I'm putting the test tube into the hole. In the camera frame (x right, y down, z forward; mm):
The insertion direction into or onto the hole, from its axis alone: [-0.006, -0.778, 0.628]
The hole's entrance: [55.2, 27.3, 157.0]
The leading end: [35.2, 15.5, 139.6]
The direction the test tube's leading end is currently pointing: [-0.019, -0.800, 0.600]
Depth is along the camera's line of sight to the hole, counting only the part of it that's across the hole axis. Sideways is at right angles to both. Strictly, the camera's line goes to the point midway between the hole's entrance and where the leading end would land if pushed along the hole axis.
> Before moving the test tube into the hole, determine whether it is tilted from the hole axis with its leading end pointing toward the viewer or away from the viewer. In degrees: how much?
toward, 2°
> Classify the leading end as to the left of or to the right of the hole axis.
left
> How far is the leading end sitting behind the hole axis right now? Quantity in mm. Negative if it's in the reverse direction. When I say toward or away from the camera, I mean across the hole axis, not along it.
-26.4
